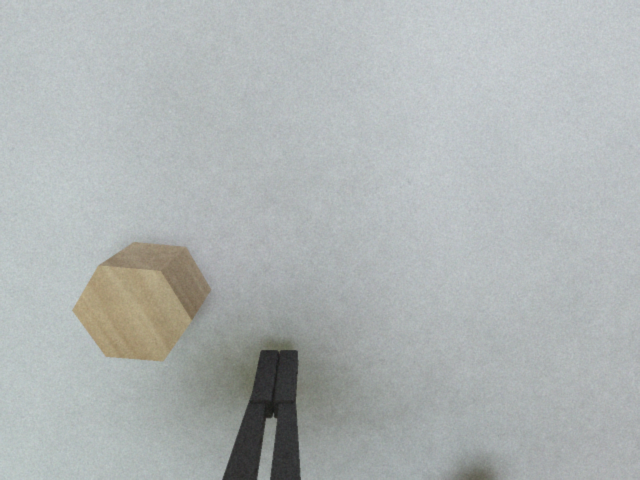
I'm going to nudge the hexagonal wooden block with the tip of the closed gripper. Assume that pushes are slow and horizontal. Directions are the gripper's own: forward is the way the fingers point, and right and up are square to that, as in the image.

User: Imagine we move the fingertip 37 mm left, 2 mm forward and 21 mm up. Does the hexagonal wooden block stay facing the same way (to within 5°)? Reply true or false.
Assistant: true

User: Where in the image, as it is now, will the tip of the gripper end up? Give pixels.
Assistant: [177, 308]

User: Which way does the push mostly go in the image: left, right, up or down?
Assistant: left

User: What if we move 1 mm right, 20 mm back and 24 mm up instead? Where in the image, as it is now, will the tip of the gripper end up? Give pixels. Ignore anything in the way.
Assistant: [273, 342]

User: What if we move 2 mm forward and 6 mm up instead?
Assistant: [279, 343]
